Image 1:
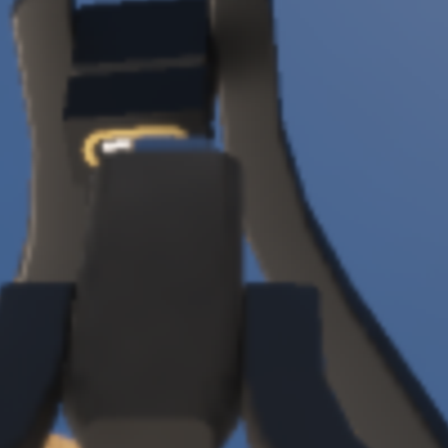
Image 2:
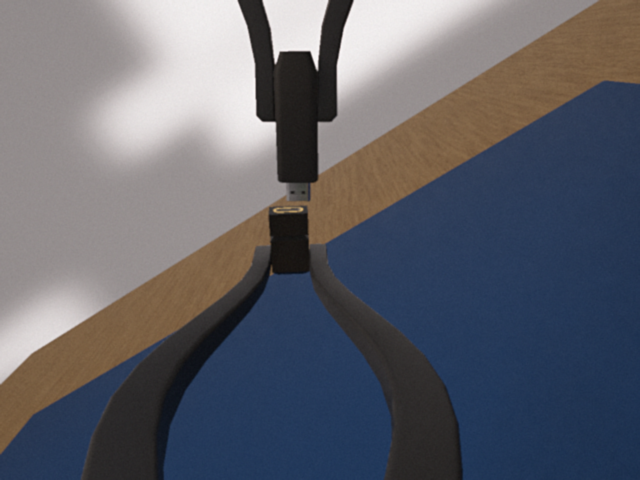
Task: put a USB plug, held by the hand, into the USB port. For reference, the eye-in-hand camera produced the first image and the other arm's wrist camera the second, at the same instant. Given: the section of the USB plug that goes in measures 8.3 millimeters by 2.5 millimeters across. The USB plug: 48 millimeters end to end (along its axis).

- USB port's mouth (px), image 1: (137, 148)
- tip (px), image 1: (172, 147)
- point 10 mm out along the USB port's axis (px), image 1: (131, 208)
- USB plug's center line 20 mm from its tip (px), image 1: (163, 256)
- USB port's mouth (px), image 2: (288, 209)
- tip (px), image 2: (298, 200)
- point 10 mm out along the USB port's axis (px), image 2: (286, 181)
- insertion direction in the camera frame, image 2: [0.02, 0.91, 0.41]
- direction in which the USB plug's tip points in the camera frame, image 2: [0.01, 0.95, 0.32]
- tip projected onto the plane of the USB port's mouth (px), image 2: (298, 208)
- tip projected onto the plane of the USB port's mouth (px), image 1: (173, 132)
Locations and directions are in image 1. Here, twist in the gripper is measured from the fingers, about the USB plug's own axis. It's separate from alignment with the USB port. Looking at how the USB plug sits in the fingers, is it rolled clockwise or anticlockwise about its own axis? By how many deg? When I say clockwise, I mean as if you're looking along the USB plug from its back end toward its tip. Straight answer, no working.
0 degrees
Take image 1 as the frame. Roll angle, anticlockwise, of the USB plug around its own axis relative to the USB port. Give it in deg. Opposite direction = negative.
-6
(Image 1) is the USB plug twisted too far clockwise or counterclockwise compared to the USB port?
clockwise
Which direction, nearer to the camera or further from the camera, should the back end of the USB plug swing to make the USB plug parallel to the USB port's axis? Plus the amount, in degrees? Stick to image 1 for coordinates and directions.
5 degrees further
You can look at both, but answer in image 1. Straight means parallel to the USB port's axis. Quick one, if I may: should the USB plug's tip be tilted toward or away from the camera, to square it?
Toward
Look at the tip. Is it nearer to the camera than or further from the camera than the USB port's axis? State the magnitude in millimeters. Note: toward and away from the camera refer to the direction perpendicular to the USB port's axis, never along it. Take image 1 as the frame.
2.2 mm nearer
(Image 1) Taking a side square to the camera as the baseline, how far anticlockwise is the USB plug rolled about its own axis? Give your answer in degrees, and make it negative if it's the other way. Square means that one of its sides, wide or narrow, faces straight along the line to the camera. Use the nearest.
5
